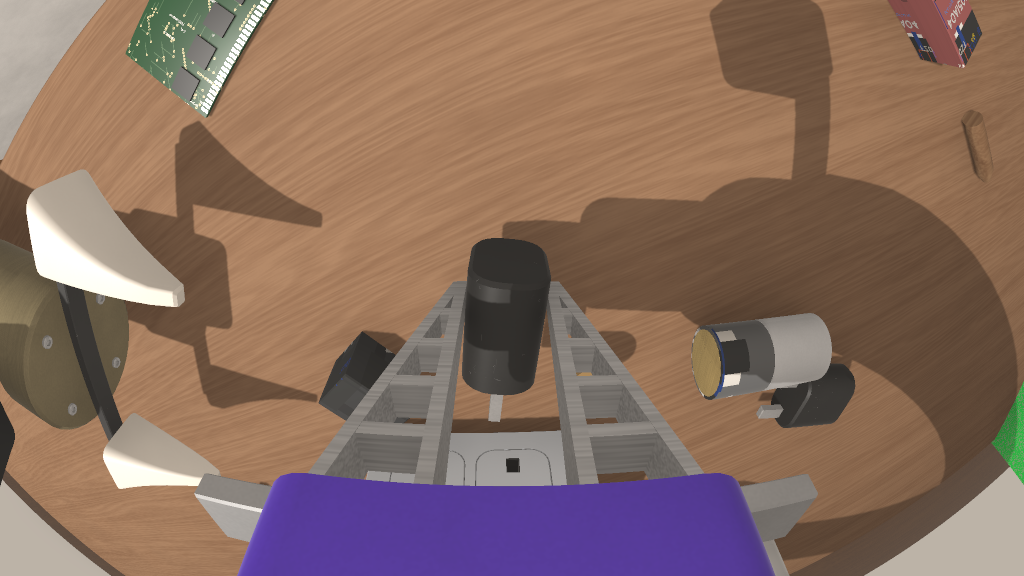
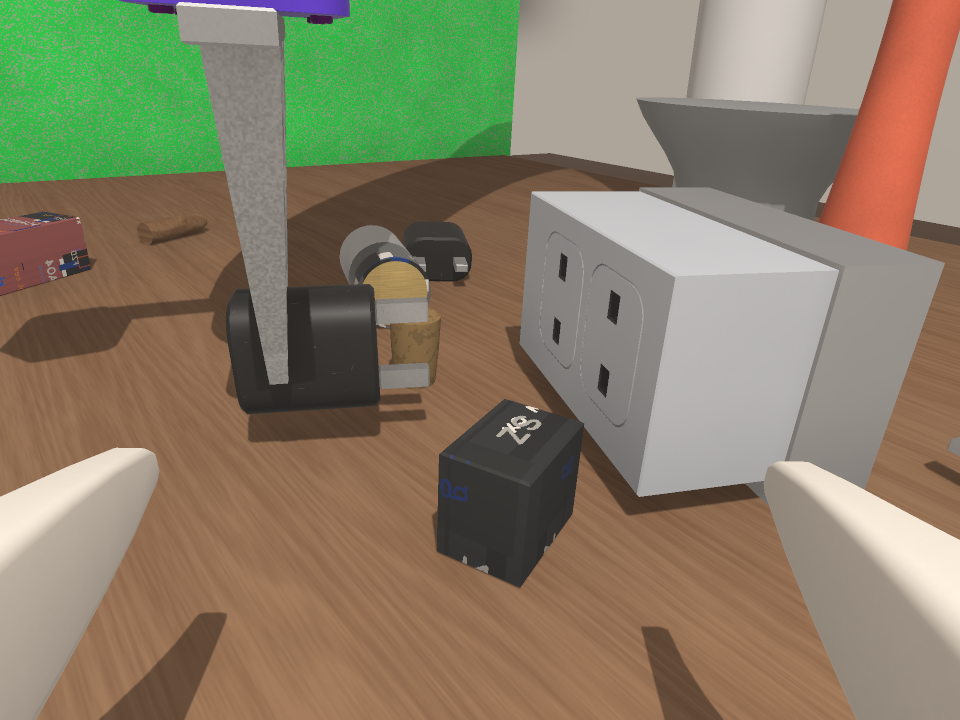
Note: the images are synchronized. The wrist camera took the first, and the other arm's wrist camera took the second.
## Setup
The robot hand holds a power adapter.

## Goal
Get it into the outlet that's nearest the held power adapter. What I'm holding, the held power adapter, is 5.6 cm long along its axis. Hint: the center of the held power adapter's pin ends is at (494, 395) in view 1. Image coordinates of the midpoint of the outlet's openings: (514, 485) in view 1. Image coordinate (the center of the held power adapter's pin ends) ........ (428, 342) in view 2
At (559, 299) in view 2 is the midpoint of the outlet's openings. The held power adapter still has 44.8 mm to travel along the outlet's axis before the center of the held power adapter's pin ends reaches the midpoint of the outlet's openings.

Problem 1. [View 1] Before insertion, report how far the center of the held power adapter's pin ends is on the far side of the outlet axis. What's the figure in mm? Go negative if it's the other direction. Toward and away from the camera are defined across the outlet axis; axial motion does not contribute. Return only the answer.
9.2
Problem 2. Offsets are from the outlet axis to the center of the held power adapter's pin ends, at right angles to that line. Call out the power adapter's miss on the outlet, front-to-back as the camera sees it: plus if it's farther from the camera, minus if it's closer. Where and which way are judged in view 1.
+9.2 mm
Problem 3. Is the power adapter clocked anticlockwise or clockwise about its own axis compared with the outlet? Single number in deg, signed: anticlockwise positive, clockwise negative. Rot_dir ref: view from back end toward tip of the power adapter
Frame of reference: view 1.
-2
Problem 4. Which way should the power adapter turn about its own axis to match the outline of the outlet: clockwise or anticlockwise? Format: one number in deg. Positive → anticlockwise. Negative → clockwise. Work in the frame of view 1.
2
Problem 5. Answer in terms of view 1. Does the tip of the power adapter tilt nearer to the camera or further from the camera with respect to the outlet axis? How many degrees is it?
2° nearer
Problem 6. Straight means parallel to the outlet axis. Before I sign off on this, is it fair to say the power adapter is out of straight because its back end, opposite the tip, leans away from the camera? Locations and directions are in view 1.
Yes
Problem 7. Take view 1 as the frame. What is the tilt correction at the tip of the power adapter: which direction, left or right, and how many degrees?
Right, 5°
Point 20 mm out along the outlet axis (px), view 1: (514, 456)
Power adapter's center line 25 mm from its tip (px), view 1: (500, 340)
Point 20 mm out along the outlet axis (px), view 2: (501, 302)
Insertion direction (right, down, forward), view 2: [0.97, -0.06, 0.25]
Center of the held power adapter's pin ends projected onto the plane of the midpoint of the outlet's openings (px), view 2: (564, 334)
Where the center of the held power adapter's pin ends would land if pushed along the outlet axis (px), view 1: (496, 468)
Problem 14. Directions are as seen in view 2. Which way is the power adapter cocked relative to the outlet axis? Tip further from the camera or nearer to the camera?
Nearer
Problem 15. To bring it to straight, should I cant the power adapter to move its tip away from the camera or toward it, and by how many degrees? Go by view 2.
Tip away from the camera, 6°
